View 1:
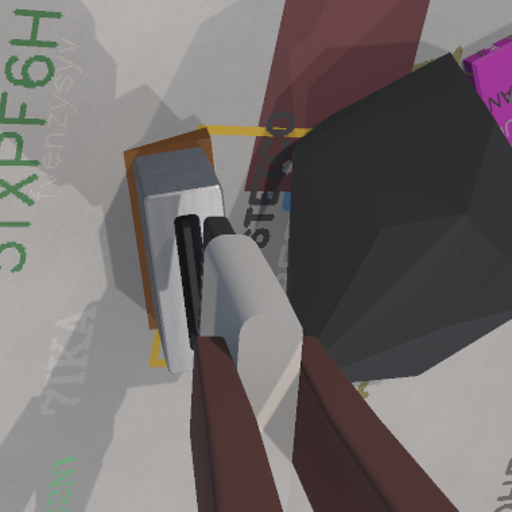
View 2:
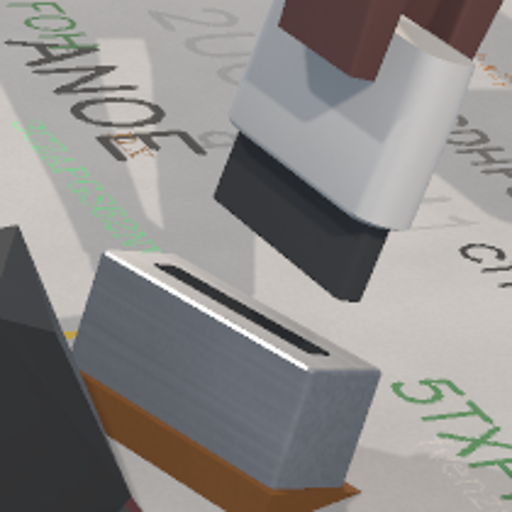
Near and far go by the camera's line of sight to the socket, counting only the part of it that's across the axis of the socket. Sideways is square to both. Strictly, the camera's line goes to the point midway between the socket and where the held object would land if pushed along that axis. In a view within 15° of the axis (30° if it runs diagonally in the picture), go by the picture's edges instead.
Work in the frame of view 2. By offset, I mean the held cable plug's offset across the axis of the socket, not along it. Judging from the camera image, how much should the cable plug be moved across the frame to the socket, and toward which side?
2.9 mm toward the left
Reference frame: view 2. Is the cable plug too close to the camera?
Yes.
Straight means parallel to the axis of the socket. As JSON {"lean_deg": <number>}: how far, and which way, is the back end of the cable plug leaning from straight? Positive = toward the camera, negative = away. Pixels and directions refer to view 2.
{"lean_deg": 4}
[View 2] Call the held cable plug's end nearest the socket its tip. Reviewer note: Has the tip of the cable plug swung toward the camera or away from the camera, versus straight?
The tip has swung 4° away from the camera.
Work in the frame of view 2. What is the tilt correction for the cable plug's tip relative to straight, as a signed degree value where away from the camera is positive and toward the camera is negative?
-4°
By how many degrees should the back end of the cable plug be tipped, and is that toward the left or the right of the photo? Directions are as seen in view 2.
4°, toward the left.
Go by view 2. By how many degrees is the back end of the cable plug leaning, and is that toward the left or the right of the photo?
4°, toward the right.
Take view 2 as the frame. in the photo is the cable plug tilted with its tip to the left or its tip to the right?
left
